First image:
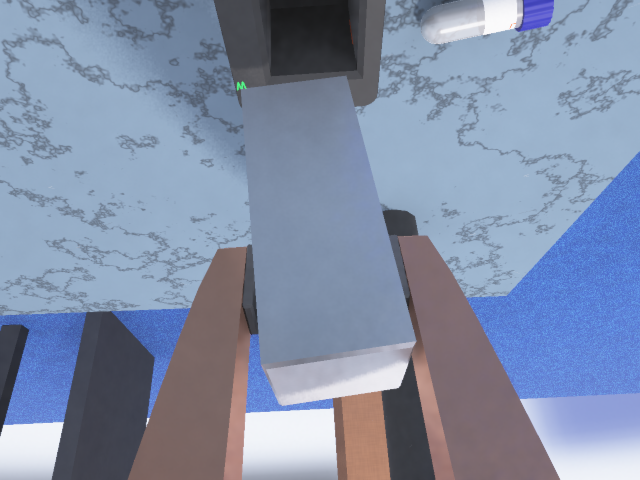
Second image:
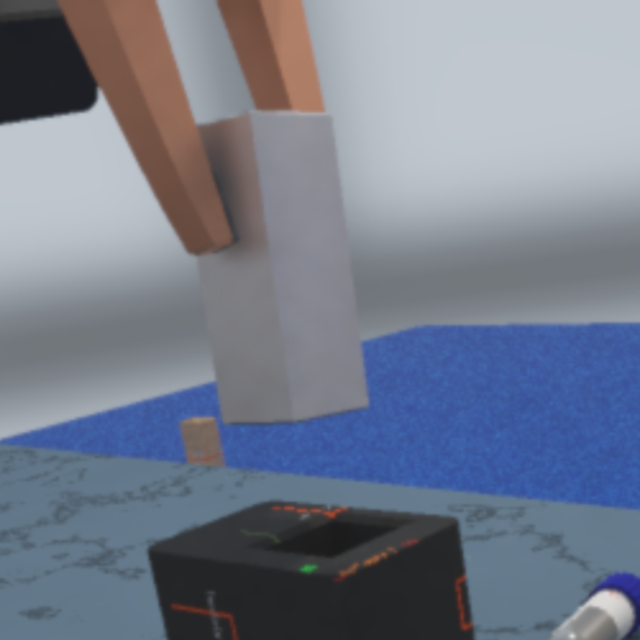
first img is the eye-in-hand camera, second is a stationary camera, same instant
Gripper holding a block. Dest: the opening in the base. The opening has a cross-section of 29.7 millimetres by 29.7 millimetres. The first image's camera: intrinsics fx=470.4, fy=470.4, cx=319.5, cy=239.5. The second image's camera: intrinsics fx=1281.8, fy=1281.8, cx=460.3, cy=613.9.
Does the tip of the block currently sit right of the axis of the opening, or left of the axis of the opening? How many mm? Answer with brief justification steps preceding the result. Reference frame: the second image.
Tip at (296, 417), opening at (331, 533)
Gap along the axis ≈ 33.8 mm
Pushed straight in, it lands at (318, 539)
Its miss has a component of 13.6 px left
Scale that way ≈ 3.69 px/mm
Offset = 13.6 / 3.69 = 3.7 mm
Answer: 3.7 mm left

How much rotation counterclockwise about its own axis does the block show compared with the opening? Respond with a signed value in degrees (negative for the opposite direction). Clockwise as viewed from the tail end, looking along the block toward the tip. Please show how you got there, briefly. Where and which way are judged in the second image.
Across its tip, its midline runs from (259, 424) to (331, 410)
Matched to the opening, that would run from (259, 424) to (331, 410)
So it's rolled about 0°
Answer: 0

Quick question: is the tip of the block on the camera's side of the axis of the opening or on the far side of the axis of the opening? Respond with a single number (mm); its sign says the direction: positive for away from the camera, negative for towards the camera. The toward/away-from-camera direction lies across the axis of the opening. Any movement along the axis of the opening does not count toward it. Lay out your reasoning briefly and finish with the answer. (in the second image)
The second image: tip at (296, 417), opening at (331, 533)
The first image: tip at (297, 120), opening at (311, 39)
Let g be the gap along the axis, d the offset away from the second image's camera, and s the offset to the right in the second image
s ≈ -3.7 mm
In the second image it looks 31.4 mm out along the axis: 0.96 g + 0.26 d = 31.4
In the first image it looks 20.5 mm out along the axis: 0.6 g - 0.58 d + 0.55 s = 20.5
Solving: g = 33.8 mm, d = -3.9 mm
Answer: -3.9

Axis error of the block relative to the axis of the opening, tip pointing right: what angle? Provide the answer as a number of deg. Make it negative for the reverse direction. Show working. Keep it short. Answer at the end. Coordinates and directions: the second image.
Tip at (296, 417)
50 mm back along its center line: (268, 218)
If it were straight, that would be at (261, 219)
The difference has a component of 6.9 px right
At about 4.02 px/mm, that's 6.9 / 4.02 = 1.7 mm
Its tail end leans asin(1.7 / 50) = 2° that way, so its tip points left
Answer: -2
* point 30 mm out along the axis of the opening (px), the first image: (316, 108)
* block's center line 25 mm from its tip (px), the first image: (309, 189)
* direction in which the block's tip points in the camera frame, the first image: [-0.14, -0.83, 0.54]
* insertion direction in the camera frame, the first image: [-0.05, -0.86, 0.50]
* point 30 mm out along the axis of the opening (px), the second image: (312, 426)
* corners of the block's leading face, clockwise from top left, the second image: (226, 425), (298, 411), (365, 408), (294, 423)
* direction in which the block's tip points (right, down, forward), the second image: [0.11, 0.96, 0.25]
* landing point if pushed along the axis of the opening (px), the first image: (294, 42)

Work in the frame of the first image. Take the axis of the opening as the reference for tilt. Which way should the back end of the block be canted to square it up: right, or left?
It should be canted left.

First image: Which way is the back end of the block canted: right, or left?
It's canted right.
